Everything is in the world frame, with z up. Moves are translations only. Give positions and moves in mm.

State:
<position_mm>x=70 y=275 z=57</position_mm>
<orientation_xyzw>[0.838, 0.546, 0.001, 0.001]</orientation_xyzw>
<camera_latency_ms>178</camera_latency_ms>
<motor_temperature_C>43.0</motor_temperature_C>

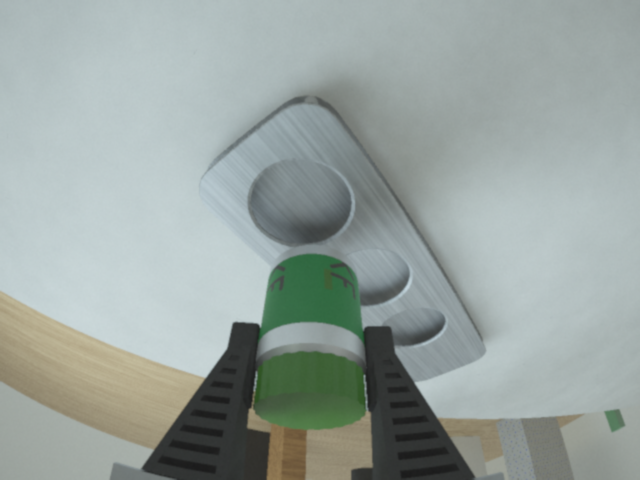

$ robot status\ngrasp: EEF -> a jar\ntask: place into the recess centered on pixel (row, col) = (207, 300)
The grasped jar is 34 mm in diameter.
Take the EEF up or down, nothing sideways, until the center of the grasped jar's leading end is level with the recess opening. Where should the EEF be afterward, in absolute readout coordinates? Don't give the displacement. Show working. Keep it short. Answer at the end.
Now at x=70 y=275 z=57
Move by x=0 y=0 z=-18
x: 70 + 0 = 70
y: 275 + 0 = 275
z: 57 - 18 = 39
Answer: x=70 y=275 z=39

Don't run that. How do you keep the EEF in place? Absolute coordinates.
x=70 y=275 z=57

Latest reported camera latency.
178 ms
